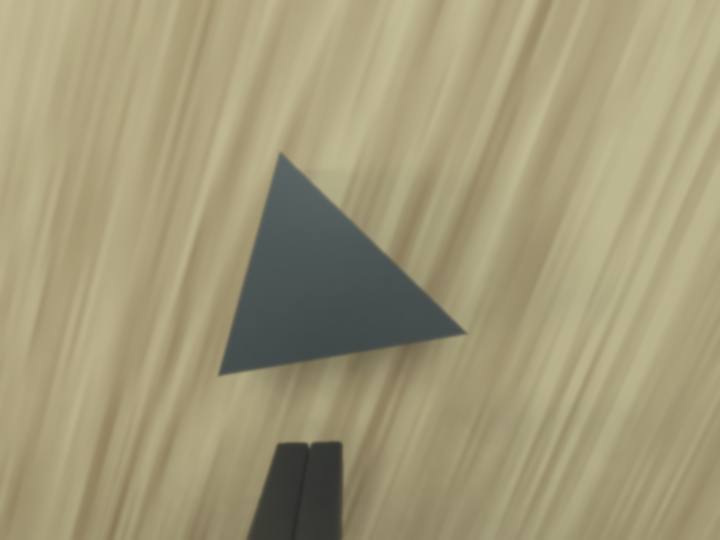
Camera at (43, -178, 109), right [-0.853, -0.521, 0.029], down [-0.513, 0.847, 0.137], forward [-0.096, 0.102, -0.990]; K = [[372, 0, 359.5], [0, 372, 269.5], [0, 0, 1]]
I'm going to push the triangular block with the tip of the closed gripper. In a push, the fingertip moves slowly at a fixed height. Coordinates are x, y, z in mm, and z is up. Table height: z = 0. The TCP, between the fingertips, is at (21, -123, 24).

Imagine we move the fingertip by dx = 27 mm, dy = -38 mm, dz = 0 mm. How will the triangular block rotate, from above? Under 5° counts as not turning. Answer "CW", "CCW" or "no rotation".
CW
